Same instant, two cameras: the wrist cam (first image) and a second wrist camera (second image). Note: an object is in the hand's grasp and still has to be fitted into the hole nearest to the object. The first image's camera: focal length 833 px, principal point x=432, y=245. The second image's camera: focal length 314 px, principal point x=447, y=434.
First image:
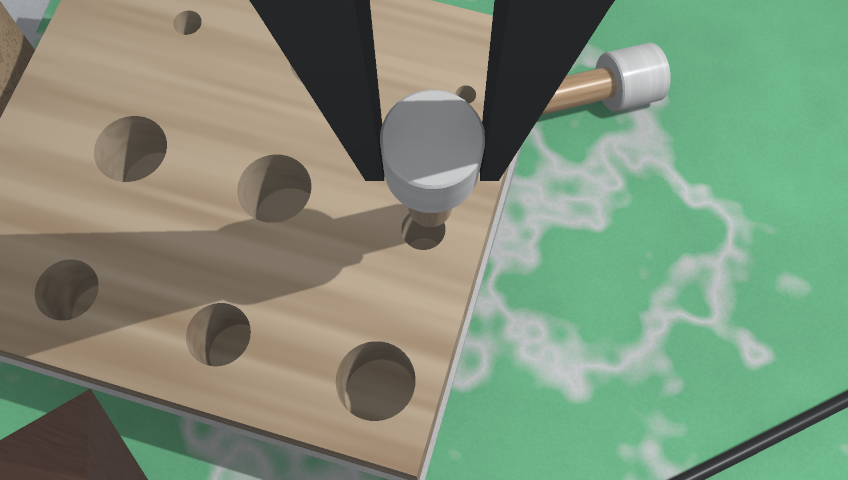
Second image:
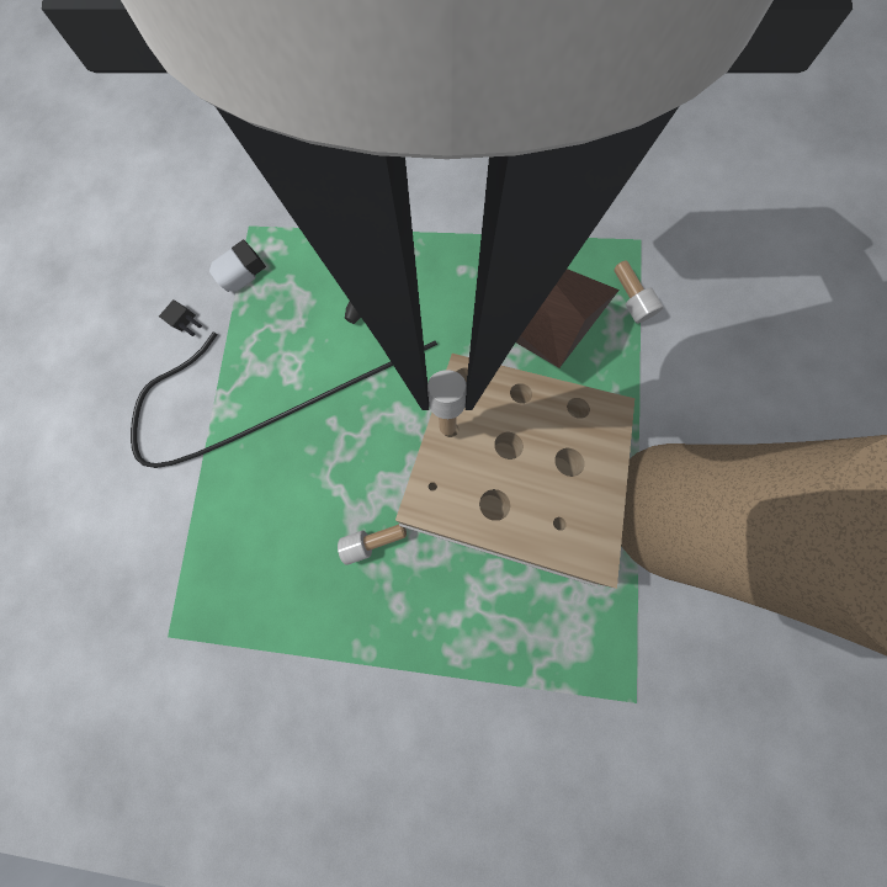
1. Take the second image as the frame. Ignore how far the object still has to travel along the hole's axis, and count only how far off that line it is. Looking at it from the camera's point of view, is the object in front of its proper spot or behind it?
front
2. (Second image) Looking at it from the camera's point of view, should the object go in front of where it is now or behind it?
behind
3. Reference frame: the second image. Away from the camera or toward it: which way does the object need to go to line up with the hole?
away
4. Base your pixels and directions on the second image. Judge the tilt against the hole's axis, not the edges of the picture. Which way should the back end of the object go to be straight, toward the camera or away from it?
Toward the camera, by 6°.
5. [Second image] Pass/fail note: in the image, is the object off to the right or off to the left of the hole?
Off to the left
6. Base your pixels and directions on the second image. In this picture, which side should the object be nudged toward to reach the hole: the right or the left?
It should be nudged toward the right.
